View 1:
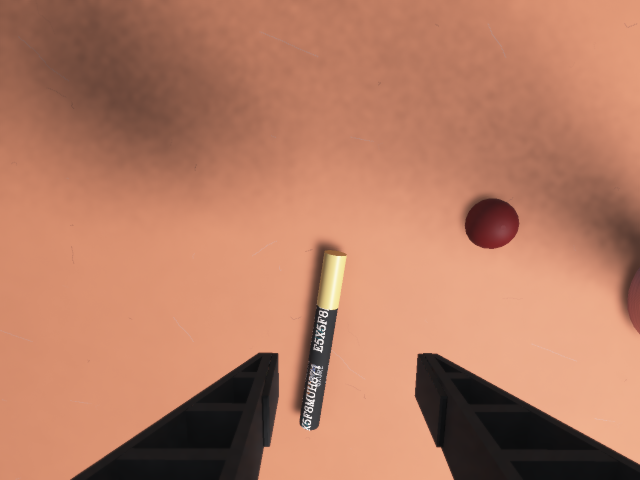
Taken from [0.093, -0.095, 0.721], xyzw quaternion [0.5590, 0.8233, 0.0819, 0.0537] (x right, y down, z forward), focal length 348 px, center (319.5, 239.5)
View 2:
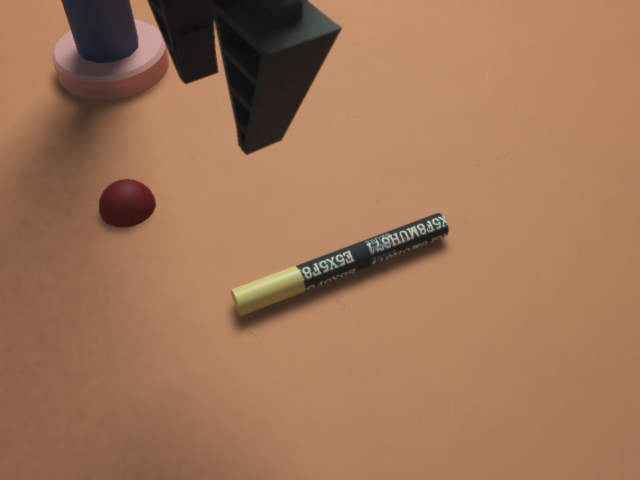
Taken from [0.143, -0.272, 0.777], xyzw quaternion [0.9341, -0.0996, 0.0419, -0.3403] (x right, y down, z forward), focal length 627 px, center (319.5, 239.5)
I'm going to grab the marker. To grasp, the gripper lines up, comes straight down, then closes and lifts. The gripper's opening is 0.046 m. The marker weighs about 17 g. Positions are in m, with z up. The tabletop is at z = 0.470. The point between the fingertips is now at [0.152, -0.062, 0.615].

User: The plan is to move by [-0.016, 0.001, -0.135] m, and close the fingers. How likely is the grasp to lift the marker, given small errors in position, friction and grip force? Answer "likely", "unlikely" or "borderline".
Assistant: borderline

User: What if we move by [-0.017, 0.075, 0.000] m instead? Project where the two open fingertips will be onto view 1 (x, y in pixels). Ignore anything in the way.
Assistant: [499, 405] and [633, 406]

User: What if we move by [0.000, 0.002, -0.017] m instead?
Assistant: [288, 350] and [408, 351]
